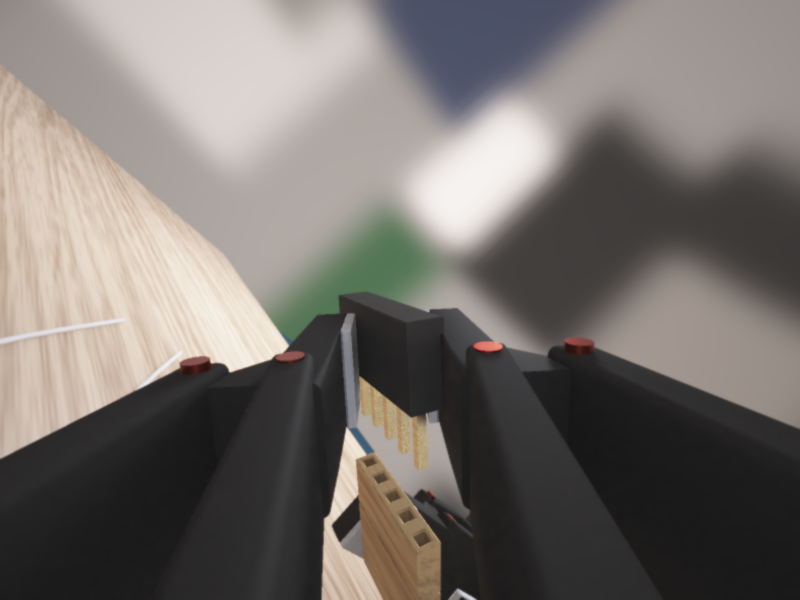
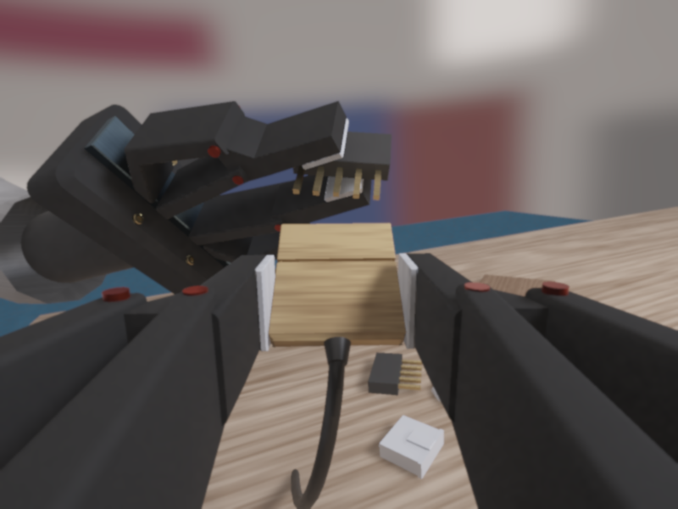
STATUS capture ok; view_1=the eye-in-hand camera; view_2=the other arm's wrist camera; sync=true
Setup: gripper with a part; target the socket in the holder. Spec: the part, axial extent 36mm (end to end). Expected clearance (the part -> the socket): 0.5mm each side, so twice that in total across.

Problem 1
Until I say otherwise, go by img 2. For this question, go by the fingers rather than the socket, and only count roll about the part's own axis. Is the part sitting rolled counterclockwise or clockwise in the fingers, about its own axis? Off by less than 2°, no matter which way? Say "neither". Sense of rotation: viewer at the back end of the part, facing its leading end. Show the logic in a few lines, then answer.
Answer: Across its leading end, its midline runs from (293, 191) to (379, 198)
Square in the fingers, that would run from (298, 204) to (376, 183)
So it's rolled about 25° counterclockwise
Answer: counterclockwise

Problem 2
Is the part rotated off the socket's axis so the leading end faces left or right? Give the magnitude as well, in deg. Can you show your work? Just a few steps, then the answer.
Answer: Leading end at (335, 194)
20 mm back along its center line: (341, 162)
If it were straight, that would be at (335, 163)
The difference has a component of 5.9 px right
At about 2.33 px/mm, that's 5.9 / 2.33 = 2.5 mm
Its back end leans asin(2.5 / 20) = 7° that way, so its leading end points left
Answer: left, 7°

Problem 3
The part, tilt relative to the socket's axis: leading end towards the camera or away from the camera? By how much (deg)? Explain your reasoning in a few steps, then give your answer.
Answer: Leading end at (335, 194)
20 mm back along its center line: (341, 162)
If it were straight, that would be at (335, 163)
The difference has a component of 1.9 px towards the camera
At about 1.94 px/mm, that's 1.9 / 1.94 = 1.0 mm
Its back end leans asin(1.0 / 20) = 3° that way, so its leading end points away from the camera
Answer: away, 3°

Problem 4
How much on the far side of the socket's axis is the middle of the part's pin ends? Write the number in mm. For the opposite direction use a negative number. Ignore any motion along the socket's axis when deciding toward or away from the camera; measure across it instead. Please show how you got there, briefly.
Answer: Img 2: leading end at (335, 194), socket at (335, 229)
Img 1: leading end at (390, 437), socket at (392, 495)
Let g be the gap along the axis, d the offset away from img 2's camera, and s the offset to the right in img 2
s ≈ 0.2 mm
In img 2 it looks 13.9 mm out along the axis: 0.72 g - 0.69 d = 13.9
In img 1 it looks 0.2 mm across the axis (right is positive): -0.91 d - 0.42 s = 0.2
Solving: g = 19.0 mm, d = -0.3 mm
Answer: -0.3

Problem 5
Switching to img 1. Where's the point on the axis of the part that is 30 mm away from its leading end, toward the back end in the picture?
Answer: (384, 327)

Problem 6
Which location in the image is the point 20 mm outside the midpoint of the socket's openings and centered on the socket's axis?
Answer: (389, 434)

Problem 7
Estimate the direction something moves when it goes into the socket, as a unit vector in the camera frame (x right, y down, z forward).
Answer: [0.03, 0.95, 0.32]

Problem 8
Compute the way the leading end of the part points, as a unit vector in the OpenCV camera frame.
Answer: [0.05, 0.98, 0.19]

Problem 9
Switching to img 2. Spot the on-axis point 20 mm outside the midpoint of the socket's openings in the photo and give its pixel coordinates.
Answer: (335, 193)

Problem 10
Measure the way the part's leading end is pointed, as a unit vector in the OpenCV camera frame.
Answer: [-0.11, 0.79, -0.60]

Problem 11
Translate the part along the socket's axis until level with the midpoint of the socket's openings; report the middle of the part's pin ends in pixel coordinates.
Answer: (336, 229)

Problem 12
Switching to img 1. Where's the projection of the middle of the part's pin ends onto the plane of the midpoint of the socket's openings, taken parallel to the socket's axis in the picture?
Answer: (393, 494)
